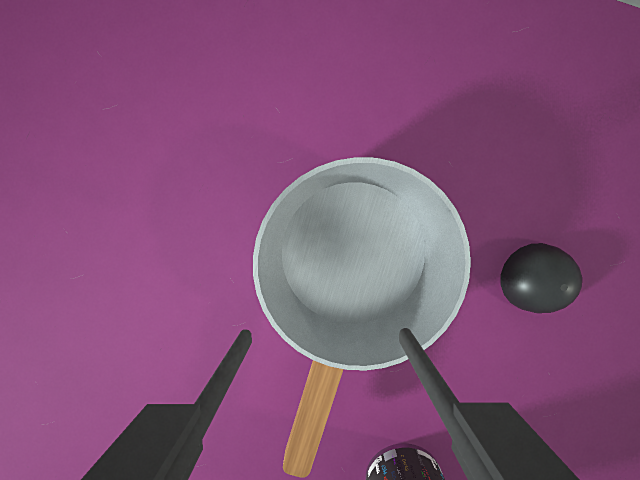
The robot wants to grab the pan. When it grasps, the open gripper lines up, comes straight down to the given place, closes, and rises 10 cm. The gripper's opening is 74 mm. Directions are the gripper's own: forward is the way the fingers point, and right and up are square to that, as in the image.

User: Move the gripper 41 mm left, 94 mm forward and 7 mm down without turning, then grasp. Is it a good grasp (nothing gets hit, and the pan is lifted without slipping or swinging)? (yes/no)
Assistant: no

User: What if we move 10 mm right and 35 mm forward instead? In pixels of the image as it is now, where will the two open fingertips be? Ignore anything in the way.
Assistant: [280, 312] and [400, 311]

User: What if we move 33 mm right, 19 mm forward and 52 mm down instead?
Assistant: [318, 407] and [445, 406]

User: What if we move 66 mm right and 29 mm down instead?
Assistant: [381, 390] and [527, 389]

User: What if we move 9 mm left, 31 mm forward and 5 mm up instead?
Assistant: [249, 307] and [371, 306]
